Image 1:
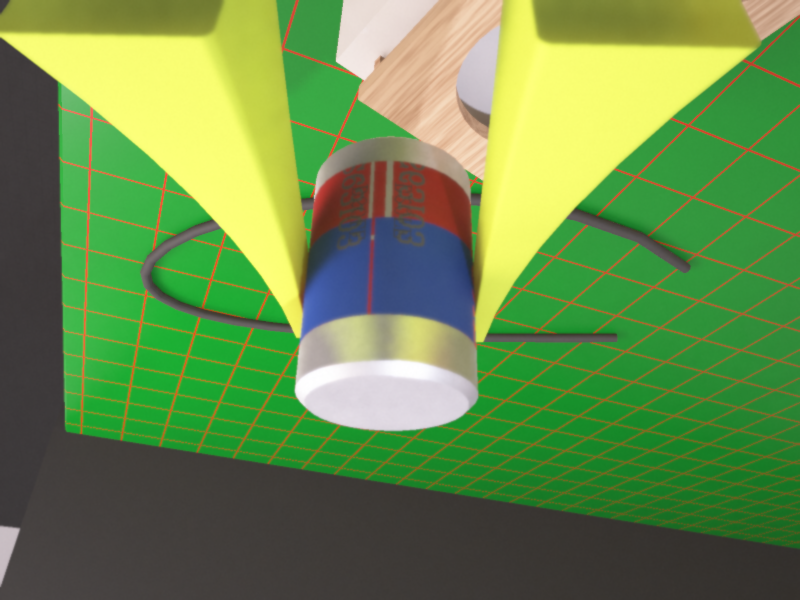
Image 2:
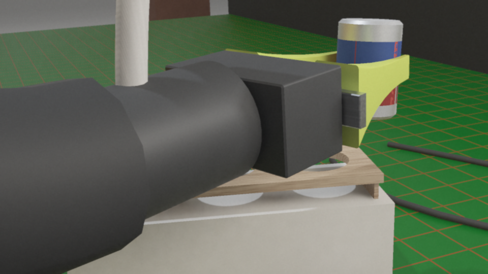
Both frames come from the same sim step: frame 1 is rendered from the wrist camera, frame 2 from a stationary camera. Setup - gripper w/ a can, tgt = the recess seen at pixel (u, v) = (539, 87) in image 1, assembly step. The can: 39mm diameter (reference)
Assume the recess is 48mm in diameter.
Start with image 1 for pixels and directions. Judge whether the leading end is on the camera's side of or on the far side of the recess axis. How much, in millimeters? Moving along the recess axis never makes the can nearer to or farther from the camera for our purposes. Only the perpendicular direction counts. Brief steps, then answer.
Image 1: leading end at [393, 184], recess at [539, 87]
Image 2: leading end at [364, 114], recess at [314, 159]
Let g be the gap along the axis, d the offset away from image 1's camera, and s the offset to the right in image 1
s ≈ -40.4 mm
In image 1 it looks 16.1 mm out along the axis: 0.63 g + 0.77 d + 0.12 s = 16.1
In image 2 it looks 28.8 mm out along the axis: 0.94 g + 0.28 d + 0.17 s = 28.8
Solving: g = 39.5 mm, d = -5.1 mm
Answer: camera's side, 5.1 mm

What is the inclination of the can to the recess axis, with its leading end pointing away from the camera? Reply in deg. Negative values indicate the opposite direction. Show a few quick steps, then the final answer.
Leading end at [393, 184]
50 mm back along its center line: [387, 365]
If it were straight, that would be at [385, 355]
The difference has a component of 11.0 px away from the camera
At about 2.31 px/mm, that's 11.0 / 2.31 = 4.8 mm
Its rear end leans asin(4.8 / 50) = 6° that way, so its leading end points towards the camera
Answer: -6
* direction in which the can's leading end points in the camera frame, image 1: [0.02, -0.88, 0.47]
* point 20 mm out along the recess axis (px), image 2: [314, 132]
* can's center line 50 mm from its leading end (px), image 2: [369, 35]
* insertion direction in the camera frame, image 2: [0.04, 0.95, 0.30]
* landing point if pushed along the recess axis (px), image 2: [363, 172]
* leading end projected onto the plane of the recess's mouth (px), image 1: [398, 83]

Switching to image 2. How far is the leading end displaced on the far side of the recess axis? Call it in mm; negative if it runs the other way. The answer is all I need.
-24.2
